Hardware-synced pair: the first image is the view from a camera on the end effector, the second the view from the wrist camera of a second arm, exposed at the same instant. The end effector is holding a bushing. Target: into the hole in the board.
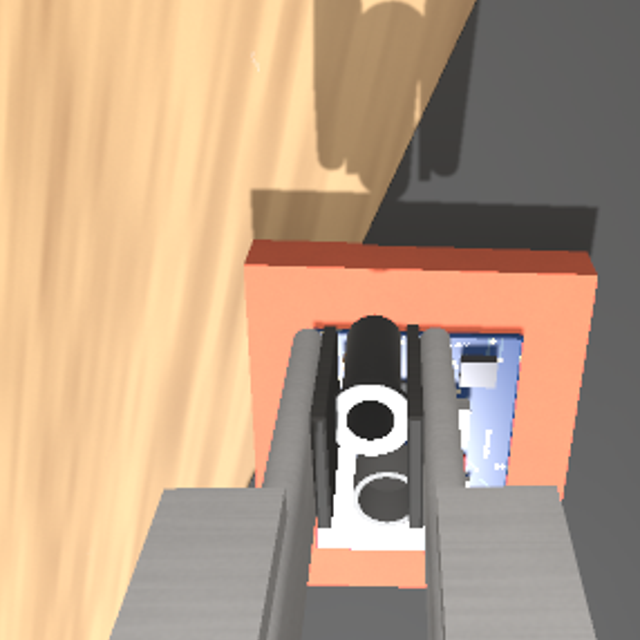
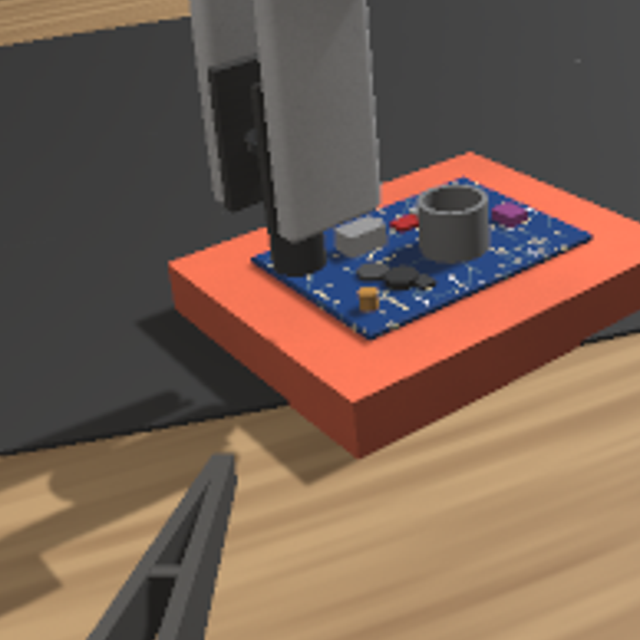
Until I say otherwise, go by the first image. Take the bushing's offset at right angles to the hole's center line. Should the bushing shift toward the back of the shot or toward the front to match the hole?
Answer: Toward the back
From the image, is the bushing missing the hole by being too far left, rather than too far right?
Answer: Yes
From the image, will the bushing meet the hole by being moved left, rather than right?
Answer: No
